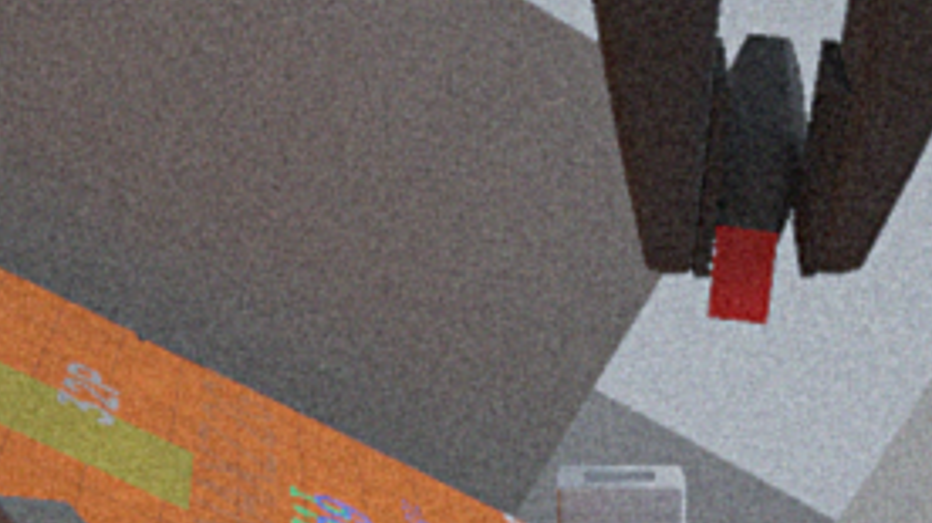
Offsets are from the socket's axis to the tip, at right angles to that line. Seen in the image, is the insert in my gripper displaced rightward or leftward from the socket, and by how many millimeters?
Rightward, 9.8 mm
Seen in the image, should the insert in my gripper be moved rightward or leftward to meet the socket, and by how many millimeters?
Leftward, 9.8 mm
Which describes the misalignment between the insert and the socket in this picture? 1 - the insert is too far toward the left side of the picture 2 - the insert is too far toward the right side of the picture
2
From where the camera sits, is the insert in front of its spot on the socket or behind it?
behind
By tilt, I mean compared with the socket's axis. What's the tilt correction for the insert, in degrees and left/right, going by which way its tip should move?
6° right
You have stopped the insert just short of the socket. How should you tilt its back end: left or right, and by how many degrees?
Left, 6°
